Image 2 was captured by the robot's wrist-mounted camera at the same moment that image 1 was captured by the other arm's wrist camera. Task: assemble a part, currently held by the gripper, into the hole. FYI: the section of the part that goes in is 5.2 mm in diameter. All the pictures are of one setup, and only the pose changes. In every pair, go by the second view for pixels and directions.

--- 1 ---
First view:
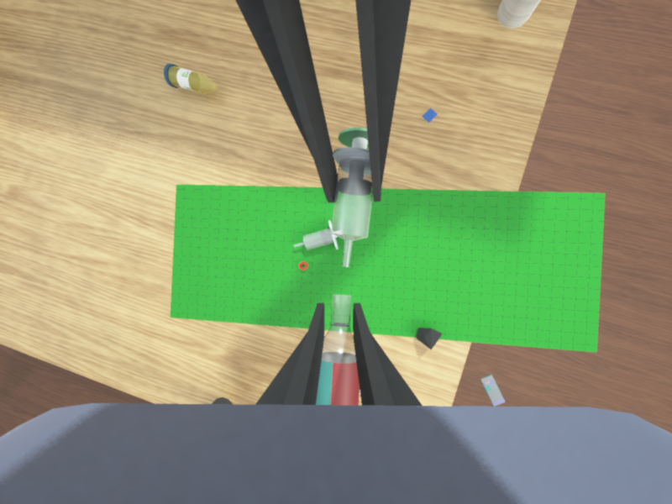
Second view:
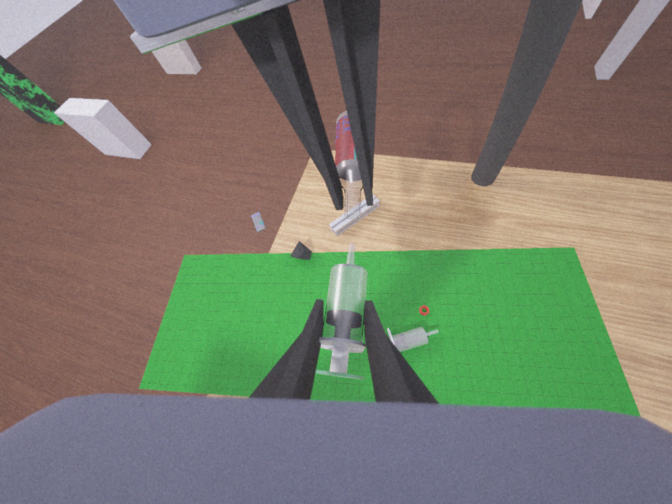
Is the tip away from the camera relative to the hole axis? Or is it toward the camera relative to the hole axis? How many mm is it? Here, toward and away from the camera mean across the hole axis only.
away, 6.4 mm
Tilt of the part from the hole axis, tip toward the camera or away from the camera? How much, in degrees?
away, 9°
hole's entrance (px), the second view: (352, 216)

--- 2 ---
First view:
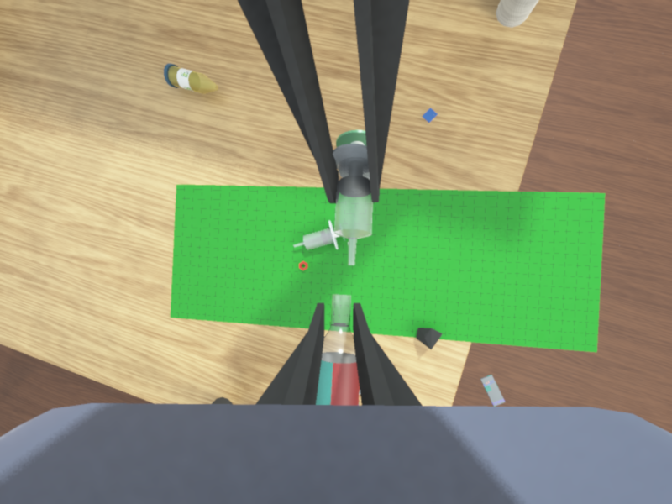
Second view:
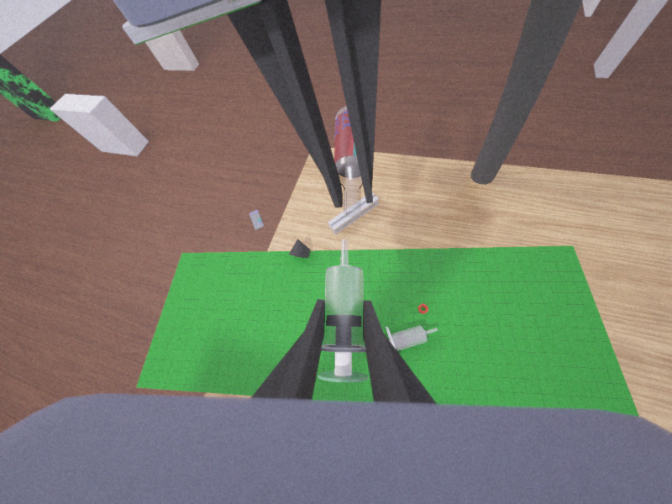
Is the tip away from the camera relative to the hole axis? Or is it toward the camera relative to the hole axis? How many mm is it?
away, 1.2 mm
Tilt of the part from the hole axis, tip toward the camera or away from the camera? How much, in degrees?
0°
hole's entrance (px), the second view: (352, 214)

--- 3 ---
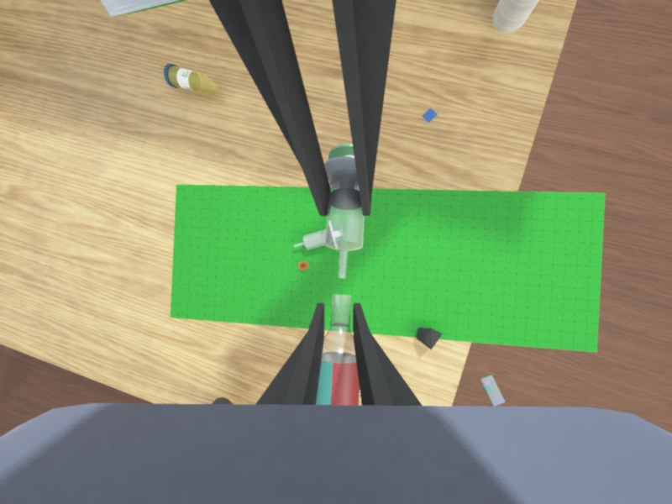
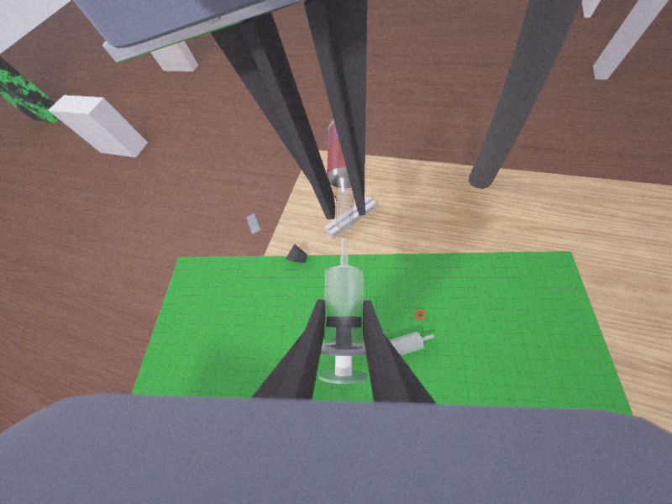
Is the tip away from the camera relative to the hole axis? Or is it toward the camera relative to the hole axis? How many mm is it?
toward, 2.1 mm
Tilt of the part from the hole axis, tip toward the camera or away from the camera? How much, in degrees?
toward, 4°
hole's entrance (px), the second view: (344, 226)
